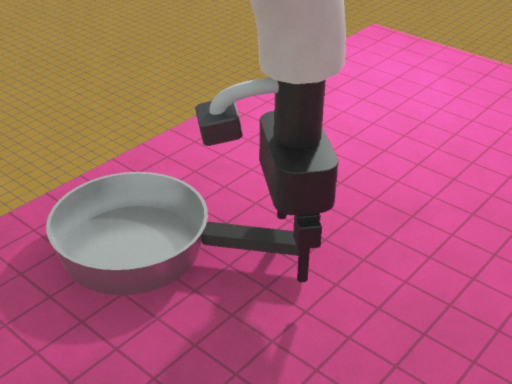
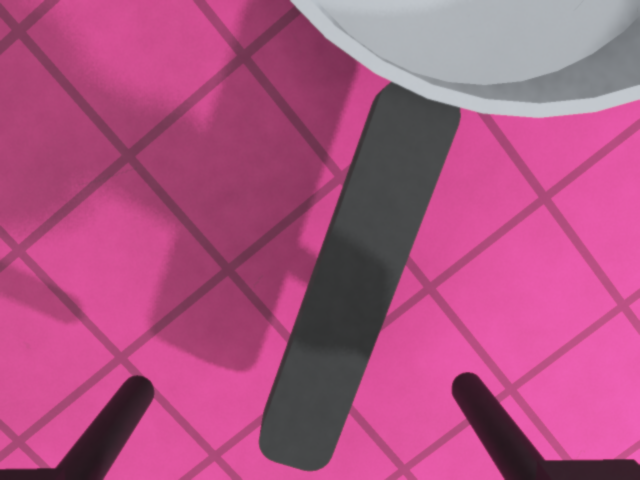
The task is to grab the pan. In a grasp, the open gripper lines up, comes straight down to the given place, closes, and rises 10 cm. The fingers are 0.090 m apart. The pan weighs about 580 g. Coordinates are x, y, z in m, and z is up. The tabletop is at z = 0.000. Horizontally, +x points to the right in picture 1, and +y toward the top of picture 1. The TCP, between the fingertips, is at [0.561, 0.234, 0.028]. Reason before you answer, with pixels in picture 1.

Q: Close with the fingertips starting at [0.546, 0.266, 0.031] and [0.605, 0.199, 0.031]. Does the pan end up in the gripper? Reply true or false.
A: Open fingertips: [276, 224] and [338, 268]
Their height above the table: 0.031 m
Way in: clear.
The fingers overlap it by 0.008 m from their tips.
They meet a corner or a slope.
That's too steep for friction to hold.
Answer: false
